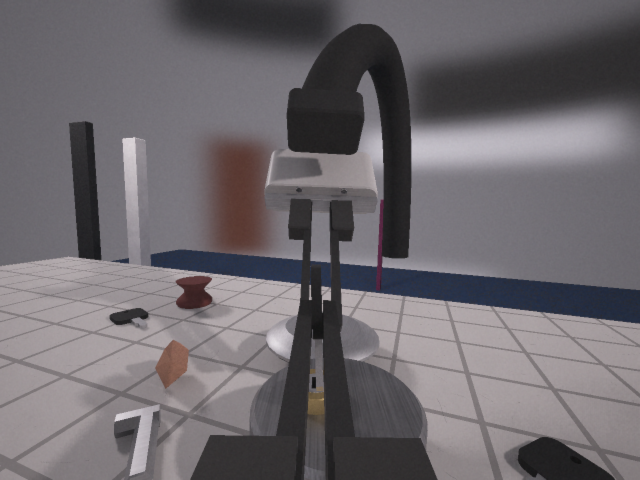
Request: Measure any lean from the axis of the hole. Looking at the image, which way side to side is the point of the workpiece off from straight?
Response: Right
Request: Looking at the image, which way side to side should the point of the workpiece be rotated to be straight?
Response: Left
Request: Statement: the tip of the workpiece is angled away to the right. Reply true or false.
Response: true
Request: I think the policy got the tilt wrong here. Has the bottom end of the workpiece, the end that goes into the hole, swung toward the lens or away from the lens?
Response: toward
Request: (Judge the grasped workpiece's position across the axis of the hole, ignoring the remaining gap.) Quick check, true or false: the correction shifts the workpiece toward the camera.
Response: False
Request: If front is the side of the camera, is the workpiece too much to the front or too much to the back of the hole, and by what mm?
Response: Too much to the front, 8.7 mm.
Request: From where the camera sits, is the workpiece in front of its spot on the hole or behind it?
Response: in front
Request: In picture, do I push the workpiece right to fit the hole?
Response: No
